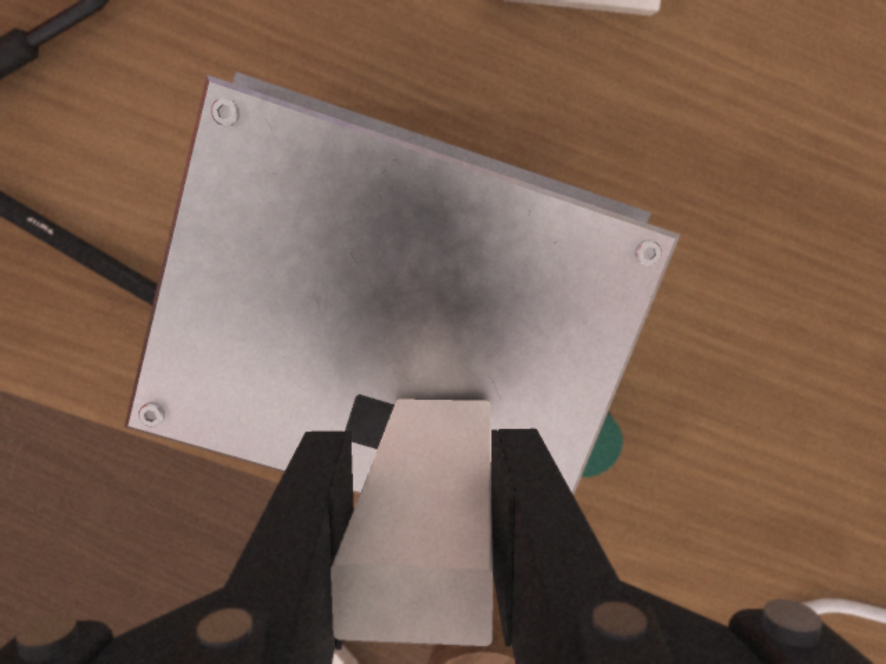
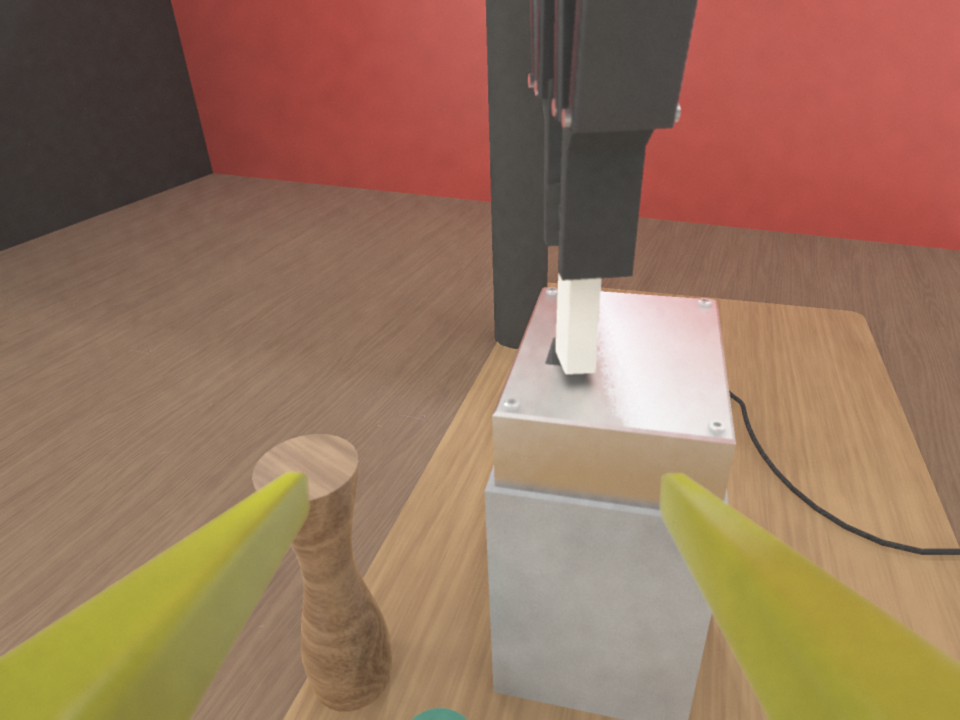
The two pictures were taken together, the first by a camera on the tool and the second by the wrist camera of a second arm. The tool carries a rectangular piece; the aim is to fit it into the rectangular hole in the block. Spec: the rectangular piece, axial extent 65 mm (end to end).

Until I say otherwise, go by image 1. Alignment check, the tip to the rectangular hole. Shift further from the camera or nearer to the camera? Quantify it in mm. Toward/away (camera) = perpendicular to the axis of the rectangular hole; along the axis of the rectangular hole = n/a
further, 2.2 mm
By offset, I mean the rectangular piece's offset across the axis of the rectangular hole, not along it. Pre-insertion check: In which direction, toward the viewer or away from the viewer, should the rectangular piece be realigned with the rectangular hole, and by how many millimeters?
Away from the viewer, 2.2 mm
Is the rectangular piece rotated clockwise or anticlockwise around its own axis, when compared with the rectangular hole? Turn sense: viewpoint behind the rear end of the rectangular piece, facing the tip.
anticlockwise
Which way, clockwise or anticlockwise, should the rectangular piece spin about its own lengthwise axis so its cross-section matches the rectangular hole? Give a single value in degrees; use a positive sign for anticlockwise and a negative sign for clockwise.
-18
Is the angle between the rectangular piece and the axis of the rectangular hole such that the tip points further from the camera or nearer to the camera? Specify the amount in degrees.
further, 1 degree
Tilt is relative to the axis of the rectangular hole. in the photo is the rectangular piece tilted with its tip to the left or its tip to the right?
right
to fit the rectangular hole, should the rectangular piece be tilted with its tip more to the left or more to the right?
left
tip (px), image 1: (442, 423)
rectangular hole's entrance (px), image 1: (394, 429)
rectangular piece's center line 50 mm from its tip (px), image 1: (422, 542)
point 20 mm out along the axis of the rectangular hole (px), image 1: (391, 469)
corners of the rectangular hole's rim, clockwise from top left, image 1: (356, 393), (447, 420), (431, 465), (342, 439)
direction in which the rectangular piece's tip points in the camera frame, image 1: [0.07, -0.23, 0.97]
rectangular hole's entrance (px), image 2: (563, 351)
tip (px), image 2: (574, 360)
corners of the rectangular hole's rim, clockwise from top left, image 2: (553, 337), (581, 339), (575, 367), (544, 364)
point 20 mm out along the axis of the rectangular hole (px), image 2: (565, 304)
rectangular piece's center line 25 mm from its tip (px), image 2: (578, 295)
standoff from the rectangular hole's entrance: 2.2 mm
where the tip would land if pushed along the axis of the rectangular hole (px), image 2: (574, 365)
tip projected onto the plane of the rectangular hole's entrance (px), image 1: (442, 420)
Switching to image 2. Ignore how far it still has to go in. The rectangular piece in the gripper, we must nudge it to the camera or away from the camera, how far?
Away from the camera, 9.8 mm.
